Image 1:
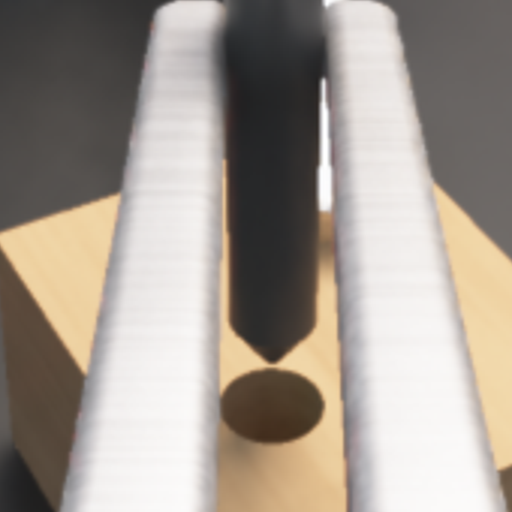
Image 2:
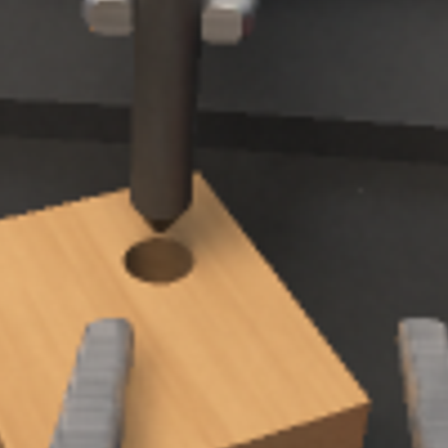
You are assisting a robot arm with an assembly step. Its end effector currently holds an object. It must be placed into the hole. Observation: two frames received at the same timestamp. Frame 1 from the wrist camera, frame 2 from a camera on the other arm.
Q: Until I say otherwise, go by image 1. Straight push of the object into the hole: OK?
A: Yes. It's lined up and straight, so slide it straight in.

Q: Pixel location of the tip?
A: (272, 357)

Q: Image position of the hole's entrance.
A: (272, 405)

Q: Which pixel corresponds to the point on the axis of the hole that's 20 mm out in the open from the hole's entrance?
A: (273, 263)

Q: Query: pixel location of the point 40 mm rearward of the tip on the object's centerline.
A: (274, 47)

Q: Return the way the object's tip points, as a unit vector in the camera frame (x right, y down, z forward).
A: [0.00, 0.84, 0.54]

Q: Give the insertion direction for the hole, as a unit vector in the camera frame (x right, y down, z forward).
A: [0.00, 0.84, 0.54]

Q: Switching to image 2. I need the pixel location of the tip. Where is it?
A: (160, 229)

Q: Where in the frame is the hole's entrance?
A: (158, 260)

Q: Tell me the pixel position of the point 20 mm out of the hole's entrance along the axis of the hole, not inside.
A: (162, 159)

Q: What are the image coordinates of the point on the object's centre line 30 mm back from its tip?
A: (166, 66)

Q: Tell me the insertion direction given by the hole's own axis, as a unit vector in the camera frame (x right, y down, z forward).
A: [-0.07, 0.75, 0.66]

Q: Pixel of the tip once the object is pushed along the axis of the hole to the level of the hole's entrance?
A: (158, 262)

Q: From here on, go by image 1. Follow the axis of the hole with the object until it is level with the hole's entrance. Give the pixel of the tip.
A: (271, 403)

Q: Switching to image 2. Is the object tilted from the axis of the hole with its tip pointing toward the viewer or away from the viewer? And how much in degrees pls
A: 0.0°

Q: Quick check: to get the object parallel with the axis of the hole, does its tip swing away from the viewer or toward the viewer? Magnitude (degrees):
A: 0.0°
